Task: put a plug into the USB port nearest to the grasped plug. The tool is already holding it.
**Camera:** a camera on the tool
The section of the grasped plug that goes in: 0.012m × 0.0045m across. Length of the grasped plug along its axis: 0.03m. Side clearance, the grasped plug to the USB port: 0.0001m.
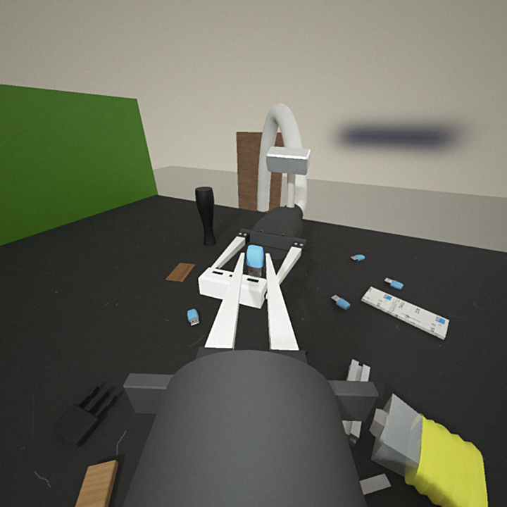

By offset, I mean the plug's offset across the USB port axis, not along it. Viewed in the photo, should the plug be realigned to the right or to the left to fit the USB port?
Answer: Left
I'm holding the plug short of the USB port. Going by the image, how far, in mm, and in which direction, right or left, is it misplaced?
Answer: 2 mm, right
